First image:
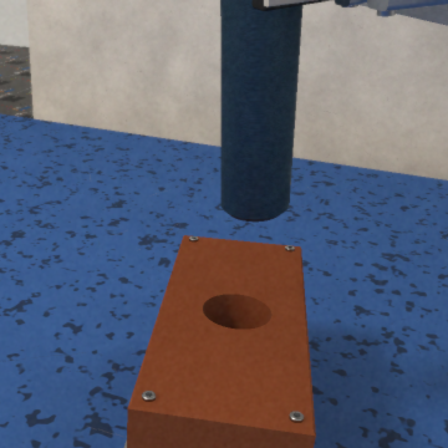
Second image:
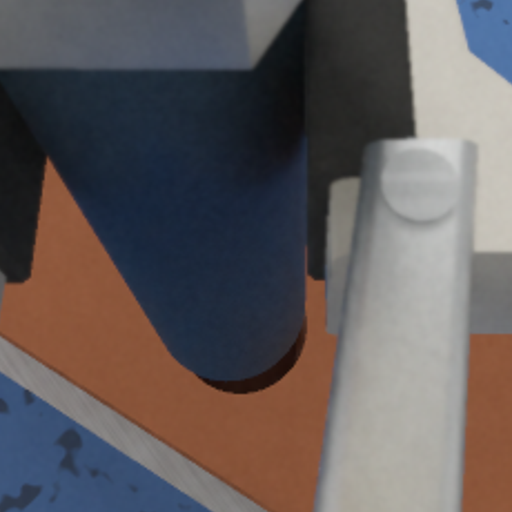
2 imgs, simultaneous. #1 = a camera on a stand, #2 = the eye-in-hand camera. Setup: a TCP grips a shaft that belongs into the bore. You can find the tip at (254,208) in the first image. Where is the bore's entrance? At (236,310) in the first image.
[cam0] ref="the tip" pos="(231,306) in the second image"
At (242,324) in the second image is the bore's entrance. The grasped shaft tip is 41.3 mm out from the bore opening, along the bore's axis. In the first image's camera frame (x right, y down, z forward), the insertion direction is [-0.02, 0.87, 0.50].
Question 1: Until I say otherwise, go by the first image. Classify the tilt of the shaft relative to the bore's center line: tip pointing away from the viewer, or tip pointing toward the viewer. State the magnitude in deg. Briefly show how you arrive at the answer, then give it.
If it were straight, the shaft would be seen about 69° from end-on
It's seen about 63° from end-on
Its top leans 69 - 63 = 6° toward the viewer, so its tip points away from the viewer
So: 6° away
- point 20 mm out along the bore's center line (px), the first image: (242,263)
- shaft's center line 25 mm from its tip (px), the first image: (256,138)
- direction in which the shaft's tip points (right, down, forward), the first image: [0.08, 0.82, 0.57]
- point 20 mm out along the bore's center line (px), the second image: (240,312)
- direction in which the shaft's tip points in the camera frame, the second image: [-0.01, 0.48, 0.88]
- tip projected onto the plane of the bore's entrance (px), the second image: (236,333)
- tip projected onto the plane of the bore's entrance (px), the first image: (242,311)
